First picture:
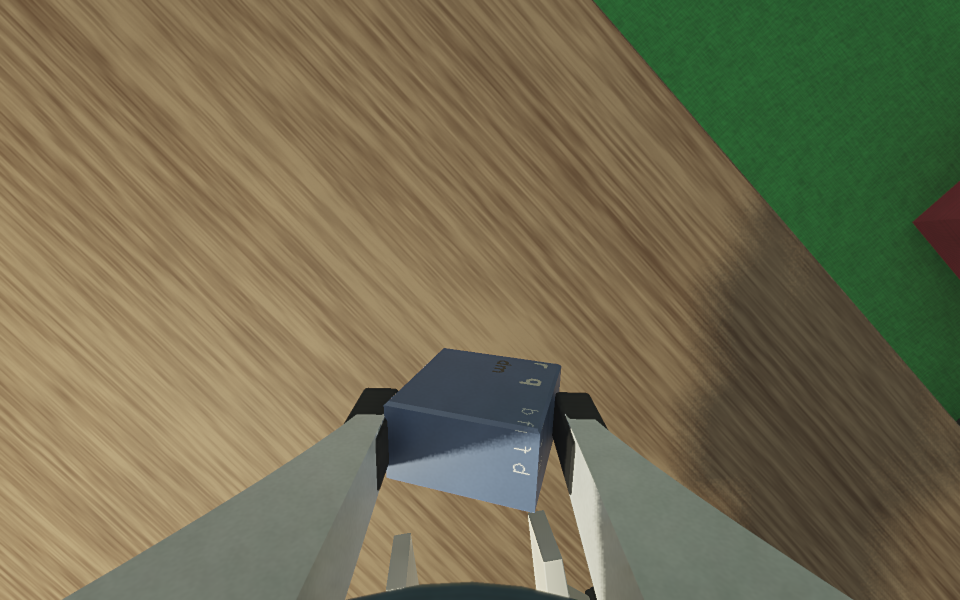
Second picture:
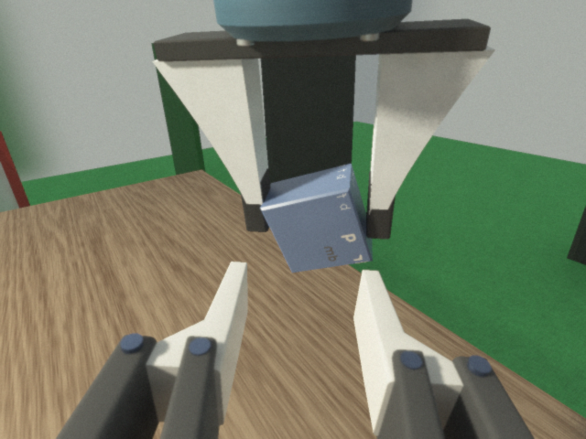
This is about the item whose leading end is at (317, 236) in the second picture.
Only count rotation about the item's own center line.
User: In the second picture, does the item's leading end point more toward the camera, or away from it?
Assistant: Toward
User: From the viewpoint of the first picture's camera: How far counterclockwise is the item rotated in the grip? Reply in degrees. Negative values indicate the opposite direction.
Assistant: -17
